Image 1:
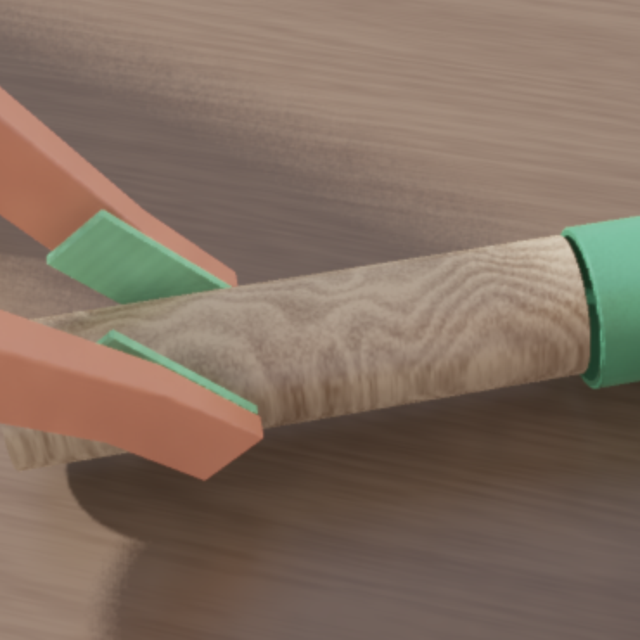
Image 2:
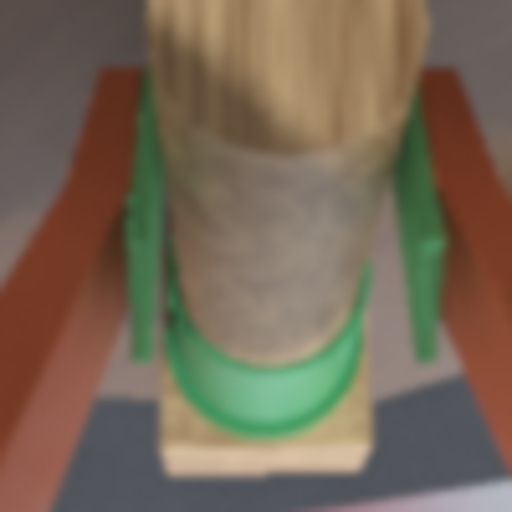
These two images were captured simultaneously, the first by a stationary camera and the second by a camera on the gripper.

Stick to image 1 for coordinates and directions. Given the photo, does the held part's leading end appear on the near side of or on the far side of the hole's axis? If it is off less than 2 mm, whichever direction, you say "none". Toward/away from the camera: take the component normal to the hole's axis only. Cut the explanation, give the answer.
none

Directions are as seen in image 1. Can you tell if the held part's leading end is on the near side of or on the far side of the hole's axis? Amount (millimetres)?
Near side, 1 mm

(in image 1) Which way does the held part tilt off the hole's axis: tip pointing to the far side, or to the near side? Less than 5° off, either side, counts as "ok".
ok
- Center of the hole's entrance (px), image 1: (578, 308)
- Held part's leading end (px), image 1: (569, 304)
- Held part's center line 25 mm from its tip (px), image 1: (436, 326)
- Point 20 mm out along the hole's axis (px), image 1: (472, 325)
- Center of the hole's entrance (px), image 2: (268, 270)
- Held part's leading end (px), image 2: (269, 277)
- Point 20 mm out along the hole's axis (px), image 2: (270, 235)
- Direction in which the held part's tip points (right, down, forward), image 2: [0.00, 0.37, 0.93]
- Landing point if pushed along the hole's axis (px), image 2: (268, 280)
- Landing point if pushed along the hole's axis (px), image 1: (578, 302)
